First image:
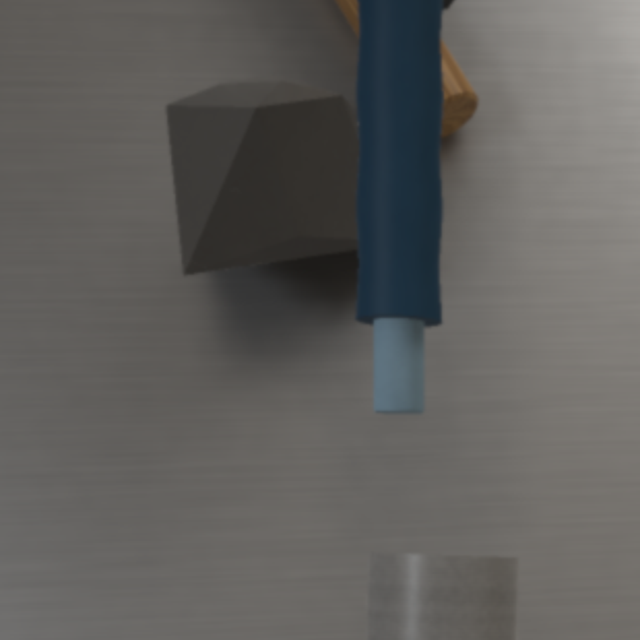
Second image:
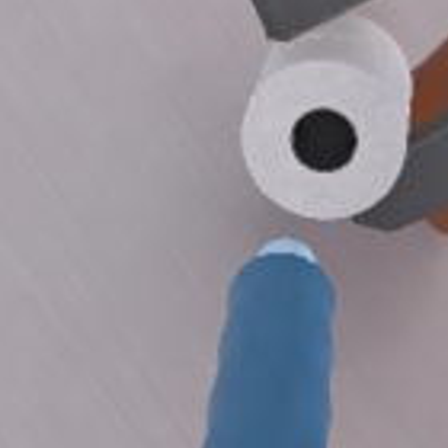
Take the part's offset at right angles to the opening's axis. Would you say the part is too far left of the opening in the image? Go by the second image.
Yes

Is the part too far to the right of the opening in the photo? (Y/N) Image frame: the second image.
N

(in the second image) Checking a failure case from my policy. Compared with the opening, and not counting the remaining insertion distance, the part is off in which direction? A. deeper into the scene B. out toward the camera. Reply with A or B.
A

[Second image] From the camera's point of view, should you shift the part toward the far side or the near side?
The near side

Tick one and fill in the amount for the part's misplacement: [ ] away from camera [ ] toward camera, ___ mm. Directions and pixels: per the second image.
Away from camera, 8.2 mm

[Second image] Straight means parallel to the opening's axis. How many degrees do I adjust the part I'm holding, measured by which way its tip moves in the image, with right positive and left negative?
2°
